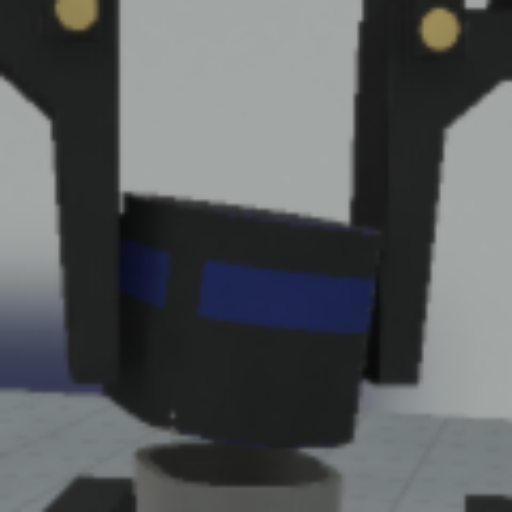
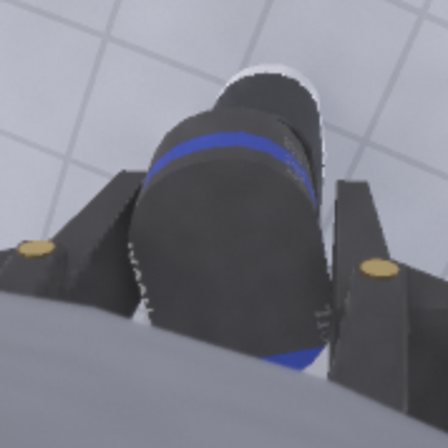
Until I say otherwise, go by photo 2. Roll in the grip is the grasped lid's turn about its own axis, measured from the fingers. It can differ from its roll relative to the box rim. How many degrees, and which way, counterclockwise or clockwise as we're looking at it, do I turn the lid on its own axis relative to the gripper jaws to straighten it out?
12.6 degrees clockwise
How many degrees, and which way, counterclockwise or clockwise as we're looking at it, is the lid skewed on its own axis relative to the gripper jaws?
12.6 degrees counterclockwise
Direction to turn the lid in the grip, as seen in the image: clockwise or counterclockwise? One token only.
clockwise
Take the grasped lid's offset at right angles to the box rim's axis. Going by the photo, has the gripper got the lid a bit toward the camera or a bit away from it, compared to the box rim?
A bit toward the camera, 6.9 mm.
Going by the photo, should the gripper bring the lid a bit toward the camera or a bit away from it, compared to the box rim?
A bit away from the camera, 6.9 mm.
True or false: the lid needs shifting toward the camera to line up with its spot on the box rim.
False
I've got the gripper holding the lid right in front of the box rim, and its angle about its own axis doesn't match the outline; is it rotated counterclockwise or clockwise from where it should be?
It's rotated 5.1° counterclockwise from where it should be.
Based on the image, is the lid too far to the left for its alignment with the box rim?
Yes
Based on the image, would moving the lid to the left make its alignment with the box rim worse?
Yes
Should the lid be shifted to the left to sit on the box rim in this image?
No
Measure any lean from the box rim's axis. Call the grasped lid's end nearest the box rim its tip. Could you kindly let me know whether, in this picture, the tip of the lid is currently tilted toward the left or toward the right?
The tip is tilted toward the left.
